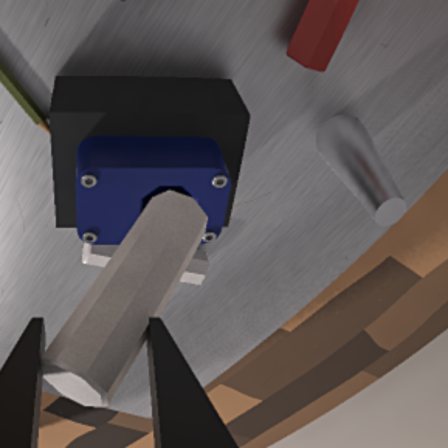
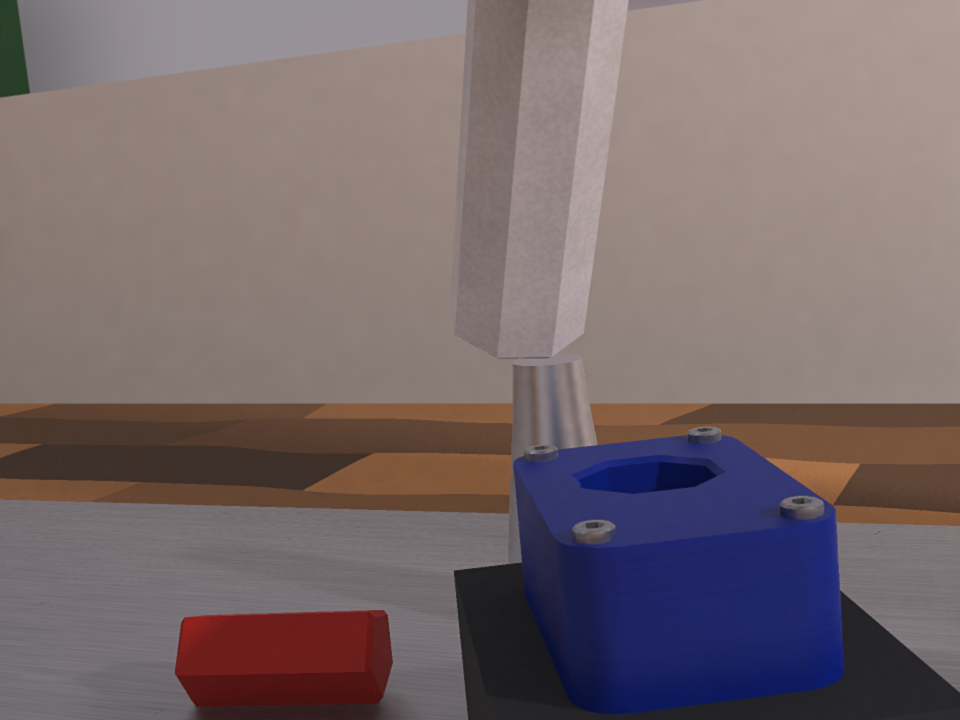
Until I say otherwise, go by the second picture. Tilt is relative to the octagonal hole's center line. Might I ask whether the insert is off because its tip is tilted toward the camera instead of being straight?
No

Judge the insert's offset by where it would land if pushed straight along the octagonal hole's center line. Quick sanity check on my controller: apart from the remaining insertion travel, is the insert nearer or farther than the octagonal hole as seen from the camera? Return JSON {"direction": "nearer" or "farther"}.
{"direction": "nearer"}

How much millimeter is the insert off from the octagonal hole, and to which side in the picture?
19.9 mm to the left

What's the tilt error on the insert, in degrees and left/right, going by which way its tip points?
10° left

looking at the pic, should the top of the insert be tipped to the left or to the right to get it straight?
left

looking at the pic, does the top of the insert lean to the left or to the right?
right
